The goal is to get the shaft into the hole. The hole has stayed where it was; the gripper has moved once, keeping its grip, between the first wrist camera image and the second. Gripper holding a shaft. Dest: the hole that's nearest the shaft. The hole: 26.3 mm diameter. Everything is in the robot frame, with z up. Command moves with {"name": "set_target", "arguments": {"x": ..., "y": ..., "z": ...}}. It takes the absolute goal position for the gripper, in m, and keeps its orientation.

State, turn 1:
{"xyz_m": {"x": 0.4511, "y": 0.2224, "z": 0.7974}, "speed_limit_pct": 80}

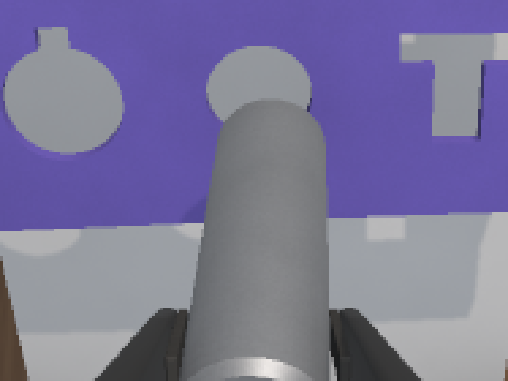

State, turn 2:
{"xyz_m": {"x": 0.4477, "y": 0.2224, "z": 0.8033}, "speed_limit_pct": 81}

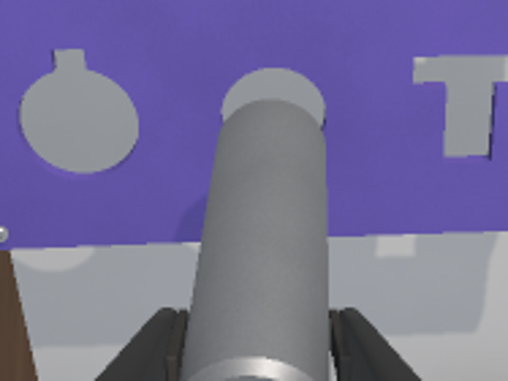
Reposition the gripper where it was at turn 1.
{"name": "set_target", "arguments": {"x": 0.4511, "y": 0.2224, "z": 0.7974}}
